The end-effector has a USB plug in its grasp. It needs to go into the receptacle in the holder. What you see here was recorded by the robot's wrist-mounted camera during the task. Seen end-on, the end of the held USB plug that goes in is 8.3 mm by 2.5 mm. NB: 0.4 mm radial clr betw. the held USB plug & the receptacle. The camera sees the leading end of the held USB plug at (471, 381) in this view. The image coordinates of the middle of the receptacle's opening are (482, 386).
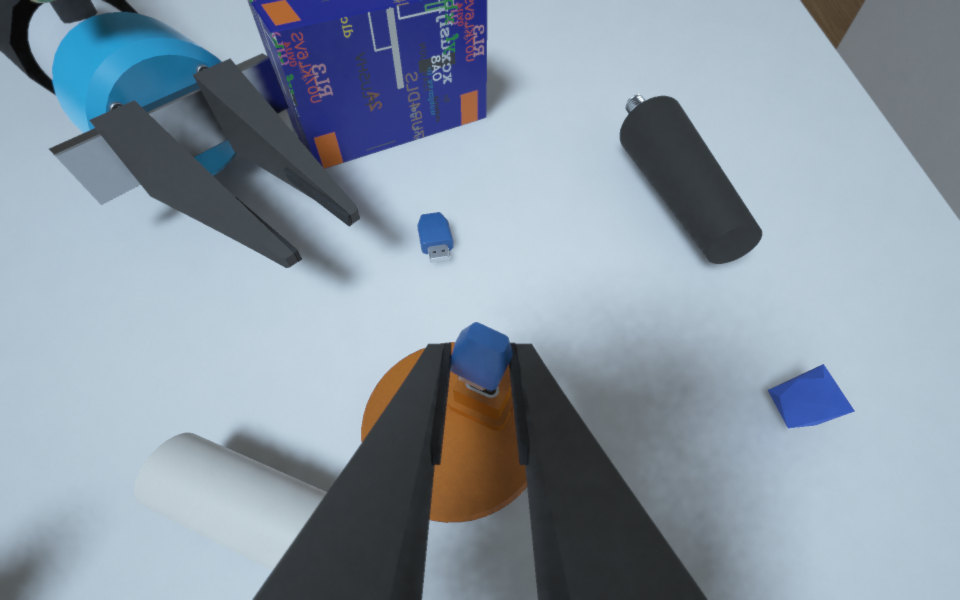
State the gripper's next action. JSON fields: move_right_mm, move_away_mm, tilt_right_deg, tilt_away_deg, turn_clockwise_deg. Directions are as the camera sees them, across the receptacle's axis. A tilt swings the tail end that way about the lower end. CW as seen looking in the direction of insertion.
{"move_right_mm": 2.9, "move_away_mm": 5.6, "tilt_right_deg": -9, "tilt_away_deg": 4, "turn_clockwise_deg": 2}
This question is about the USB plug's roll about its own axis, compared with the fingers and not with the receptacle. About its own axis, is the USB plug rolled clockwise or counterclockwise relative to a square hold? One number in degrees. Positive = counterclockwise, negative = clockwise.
-24
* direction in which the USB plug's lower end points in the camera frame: [-0.16, 0.54, 0.83]
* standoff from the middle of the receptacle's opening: 14 mm
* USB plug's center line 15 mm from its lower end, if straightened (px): (470, 352)
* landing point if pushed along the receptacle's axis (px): (472, 403)
